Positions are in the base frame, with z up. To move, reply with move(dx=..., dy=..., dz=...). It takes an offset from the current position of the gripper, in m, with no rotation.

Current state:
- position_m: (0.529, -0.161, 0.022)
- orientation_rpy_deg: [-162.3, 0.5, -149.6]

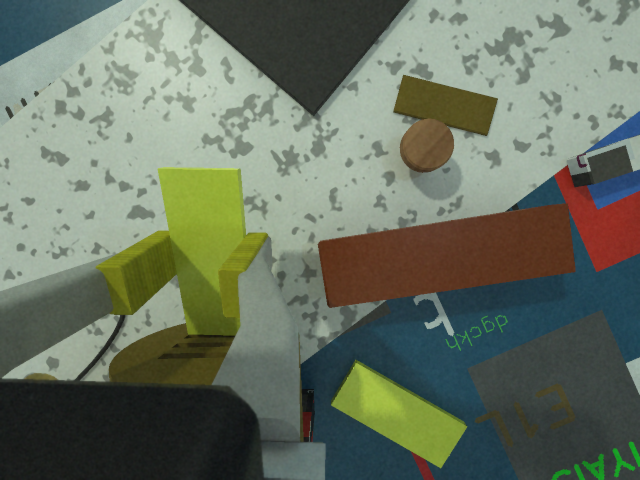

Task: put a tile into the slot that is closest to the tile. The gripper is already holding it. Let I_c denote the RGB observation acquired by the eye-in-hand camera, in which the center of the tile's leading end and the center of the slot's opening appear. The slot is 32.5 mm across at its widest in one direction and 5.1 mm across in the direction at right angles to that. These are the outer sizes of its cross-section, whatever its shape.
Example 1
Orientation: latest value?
[-162.3, 0.5, -149.6]
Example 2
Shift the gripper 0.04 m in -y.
move(dx=0.000, dy=-0.040, dz=0.000)
